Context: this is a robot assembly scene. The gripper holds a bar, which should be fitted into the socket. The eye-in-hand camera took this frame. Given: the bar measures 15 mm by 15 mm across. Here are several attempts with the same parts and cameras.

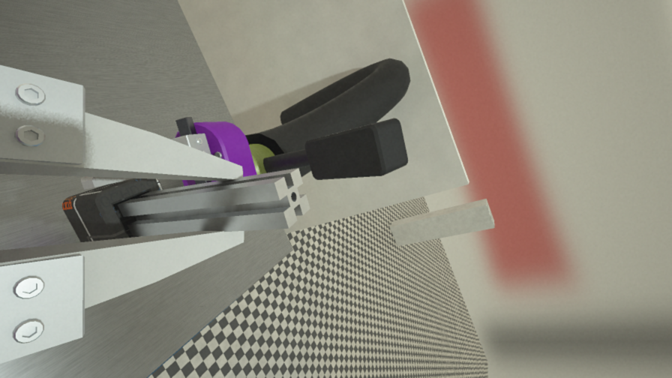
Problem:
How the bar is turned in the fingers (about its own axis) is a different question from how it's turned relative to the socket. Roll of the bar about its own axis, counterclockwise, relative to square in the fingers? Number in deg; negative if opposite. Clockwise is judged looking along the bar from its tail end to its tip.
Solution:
22
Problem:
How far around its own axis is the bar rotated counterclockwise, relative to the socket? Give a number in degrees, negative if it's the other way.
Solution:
0
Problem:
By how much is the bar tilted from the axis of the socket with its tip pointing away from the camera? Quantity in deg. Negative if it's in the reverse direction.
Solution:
0
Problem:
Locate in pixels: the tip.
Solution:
(142, 213)

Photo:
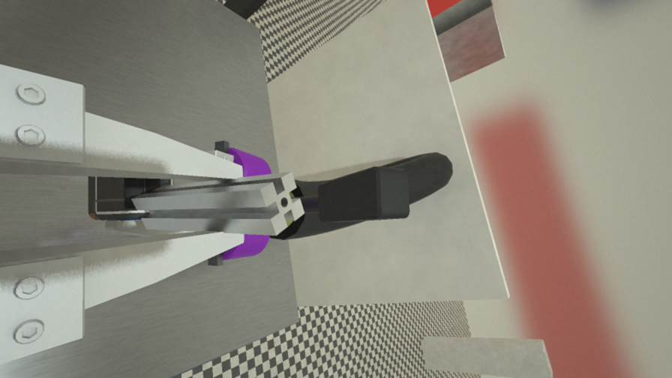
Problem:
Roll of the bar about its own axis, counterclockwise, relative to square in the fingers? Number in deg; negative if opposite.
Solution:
23
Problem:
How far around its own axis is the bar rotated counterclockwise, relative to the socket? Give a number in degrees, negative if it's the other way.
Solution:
23
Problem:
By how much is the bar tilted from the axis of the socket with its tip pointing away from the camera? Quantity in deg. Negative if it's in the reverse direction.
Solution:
0
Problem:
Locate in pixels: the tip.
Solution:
(155, 207)

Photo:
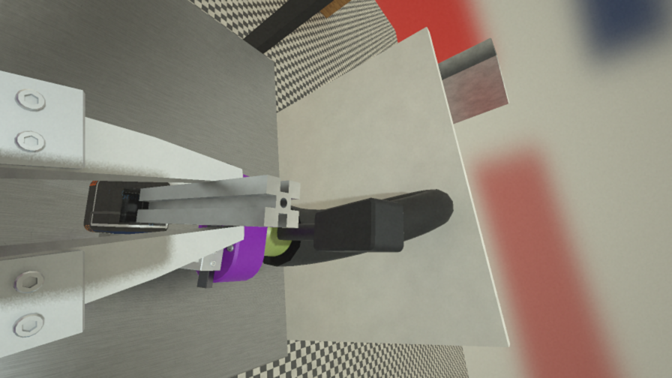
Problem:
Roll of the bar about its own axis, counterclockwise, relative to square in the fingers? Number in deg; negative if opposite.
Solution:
-7
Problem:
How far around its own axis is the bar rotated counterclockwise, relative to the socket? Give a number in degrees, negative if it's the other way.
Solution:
0
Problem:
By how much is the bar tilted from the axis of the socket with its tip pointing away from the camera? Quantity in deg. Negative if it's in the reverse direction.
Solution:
0
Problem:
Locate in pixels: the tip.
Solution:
(156, 206)

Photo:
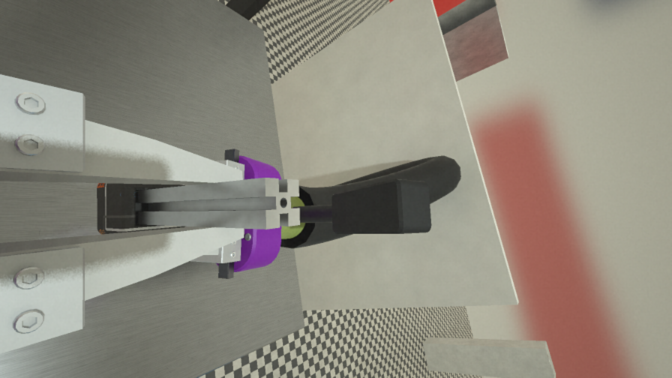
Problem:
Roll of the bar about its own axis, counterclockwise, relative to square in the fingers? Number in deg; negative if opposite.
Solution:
0
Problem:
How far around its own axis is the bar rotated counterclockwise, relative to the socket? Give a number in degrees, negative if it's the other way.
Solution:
0
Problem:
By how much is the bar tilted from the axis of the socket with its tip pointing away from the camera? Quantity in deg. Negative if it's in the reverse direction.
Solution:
0
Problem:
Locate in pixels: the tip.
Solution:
(156, 206)

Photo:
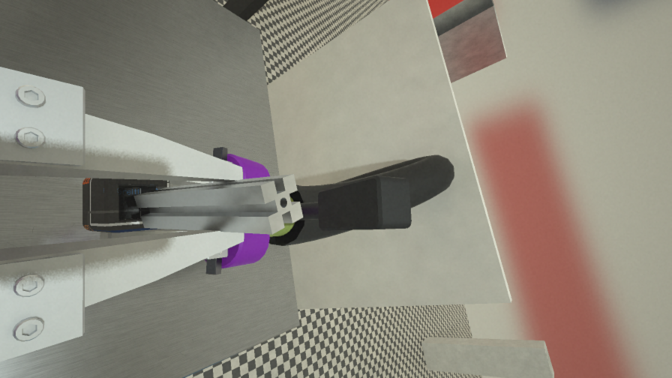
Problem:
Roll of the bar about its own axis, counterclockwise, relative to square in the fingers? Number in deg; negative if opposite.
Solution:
16
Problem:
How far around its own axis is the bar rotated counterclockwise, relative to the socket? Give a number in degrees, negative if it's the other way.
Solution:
16
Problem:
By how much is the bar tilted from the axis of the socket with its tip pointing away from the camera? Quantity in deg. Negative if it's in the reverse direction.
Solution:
0
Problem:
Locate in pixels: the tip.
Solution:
(156, 206)

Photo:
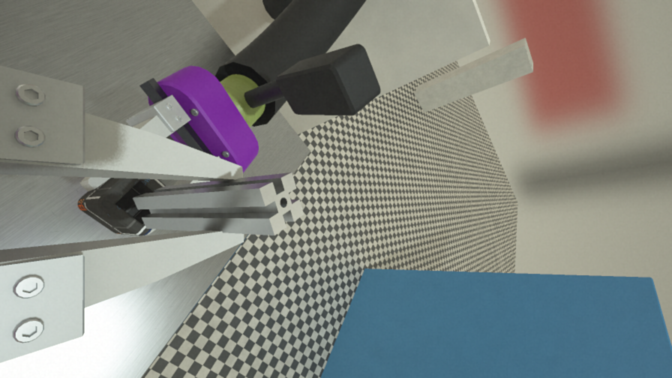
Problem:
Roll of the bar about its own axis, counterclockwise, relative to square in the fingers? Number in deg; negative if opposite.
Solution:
22
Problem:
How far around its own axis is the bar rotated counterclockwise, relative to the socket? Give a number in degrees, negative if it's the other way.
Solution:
-26
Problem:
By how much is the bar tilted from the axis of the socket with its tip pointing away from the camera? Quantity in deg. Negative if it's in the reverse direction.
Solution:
0
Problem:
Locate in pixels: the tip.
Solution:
(156, 206)
